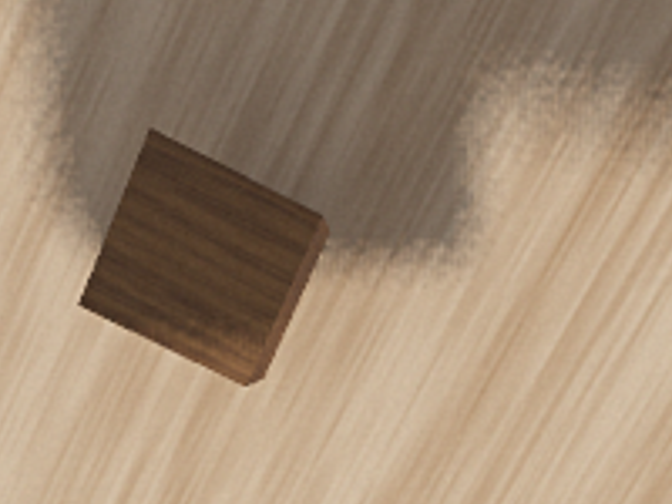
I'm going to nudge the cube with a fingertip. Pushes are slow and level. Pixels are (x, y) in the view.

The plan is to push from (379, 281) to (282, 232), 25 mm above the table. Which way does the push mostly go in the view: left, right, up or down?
left

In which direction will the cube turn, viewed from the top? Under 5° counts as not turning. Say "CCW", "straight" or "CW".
CCW
